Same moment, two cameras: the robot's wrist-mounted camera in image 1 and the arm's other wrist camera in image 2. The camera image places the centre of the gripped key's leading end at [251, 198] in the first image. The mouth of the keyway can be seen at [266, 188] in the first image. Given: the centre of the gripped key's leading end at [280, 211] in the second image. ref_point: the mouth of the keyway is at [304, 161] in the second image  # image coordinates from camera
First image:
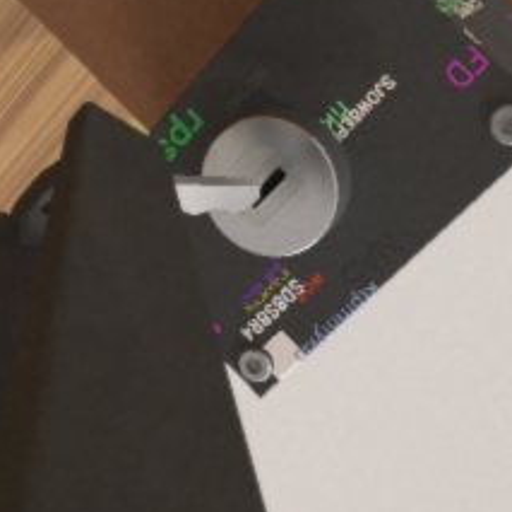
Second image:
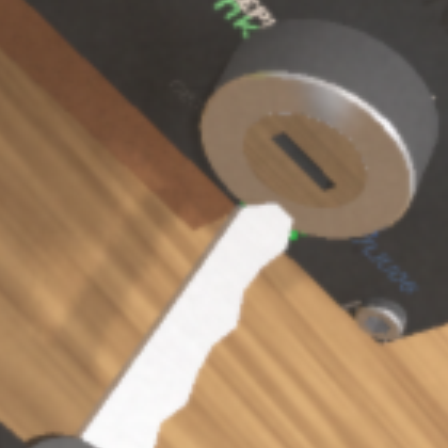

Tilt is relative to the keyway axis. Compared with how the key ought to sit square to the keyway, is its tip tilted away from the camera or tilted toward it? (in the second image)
Toward it

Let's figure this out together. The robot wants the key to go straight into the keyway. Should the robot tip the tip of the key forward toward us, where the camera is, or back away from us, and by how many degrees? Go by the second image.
Back away from us, 19 degrees.

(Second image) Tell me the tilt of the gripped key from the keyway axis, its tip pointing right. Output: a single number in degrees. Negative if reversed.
9

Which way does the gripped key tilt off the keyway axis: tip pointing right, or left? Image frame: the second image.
right

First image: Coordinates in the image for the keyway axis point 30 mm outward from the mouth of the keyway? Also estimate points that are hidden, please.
[202, 234]

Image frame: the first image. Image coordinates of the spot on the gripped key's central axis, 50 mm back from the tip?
[44, 197]

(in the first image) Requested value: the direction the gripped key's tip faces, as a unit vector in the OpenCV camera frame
[0.67, 0.02, 0.74]

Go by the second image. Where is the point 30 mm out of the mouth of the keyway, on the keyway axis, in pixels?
[205, 364]

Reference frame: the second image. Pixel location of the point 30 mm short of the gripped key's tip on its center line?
[128, 428]

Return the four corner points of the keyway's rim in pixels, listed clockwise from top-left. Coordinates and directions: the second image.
[270, 137], [284, 131], [337, 185], [323, 191]

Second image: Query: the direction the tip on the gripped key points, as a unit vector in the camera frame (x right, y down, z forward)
[0.57, -0.82, 0.11]

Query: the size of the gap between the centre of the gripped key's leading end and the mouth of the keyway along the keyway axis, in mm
7.6 mm

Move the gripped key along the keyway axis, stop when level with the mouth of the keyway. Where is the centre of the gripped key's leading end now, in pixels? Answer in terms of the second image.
[304, 162]

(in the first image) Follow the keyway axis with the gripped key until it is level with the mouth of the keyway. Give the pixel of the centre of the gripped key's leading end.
[265, 188]
